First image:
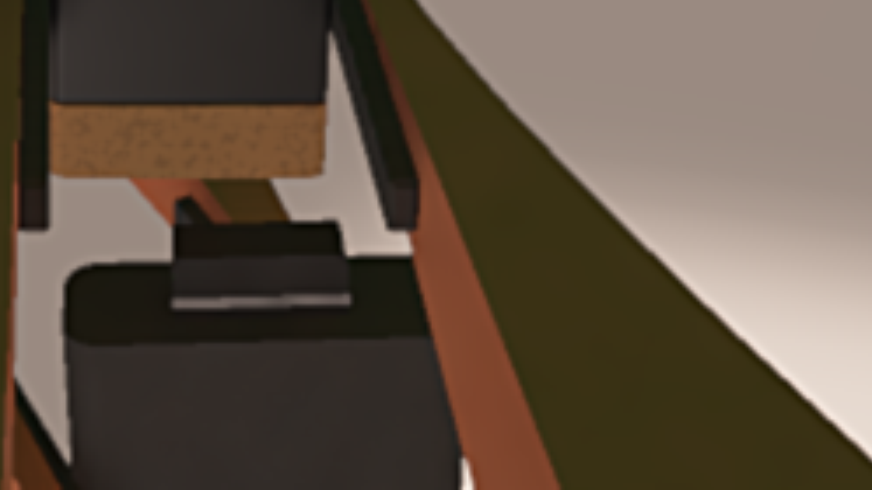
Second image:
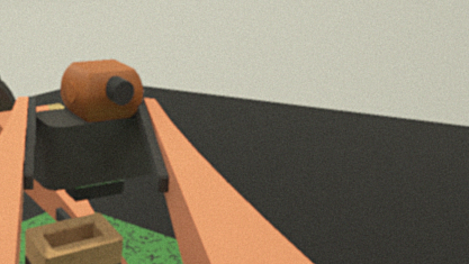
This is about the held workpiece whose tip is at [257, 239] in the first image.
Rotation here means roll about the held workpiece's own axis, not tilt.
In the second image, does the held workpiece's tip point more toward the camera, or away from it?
Away
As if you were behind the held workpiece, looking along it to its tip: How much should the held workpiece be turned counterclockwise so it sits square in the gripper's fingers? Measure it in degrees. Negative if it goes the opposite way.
-26.8
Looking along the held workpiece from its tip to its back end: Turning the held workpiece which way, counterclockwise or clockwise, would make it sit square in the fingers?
Counterclockwise
